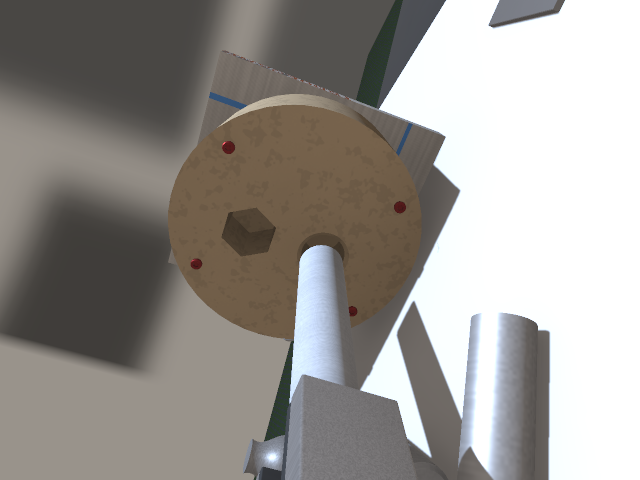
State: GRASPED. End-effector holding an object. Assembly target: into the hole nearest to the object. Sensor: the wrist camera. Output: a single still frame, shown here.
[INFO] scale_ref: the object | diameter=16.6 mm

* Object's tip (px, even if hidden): [321, 263]
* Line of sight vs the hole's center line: 26°
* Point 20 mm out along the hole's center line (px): [323, 280]
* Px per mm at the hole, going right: 2.5
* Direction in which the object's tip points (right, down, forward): [-0.01, -0.40, 0.92]
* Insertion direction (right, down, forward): [-0.01, -0.40, 0.91]
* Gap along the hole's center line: 7.5 mm
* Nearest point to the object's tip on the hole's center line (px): [323, 265]
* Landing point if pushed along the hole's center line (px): [320, 254]

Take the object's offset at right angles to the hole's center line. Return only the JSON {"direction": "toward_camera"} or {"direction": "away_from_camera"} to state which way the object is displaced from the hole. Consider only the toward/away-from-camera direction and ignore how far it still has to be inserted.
{"direction": "toward_camera"}

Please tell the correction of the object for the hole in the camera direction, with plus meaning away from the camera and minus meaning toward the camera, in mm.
+0.8 mm

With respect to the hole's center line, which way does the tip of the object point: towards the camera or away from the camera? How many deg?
0°

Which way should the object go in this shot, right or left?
It should go right.

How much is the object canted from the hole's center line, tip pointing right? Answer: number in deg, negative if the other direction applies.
0
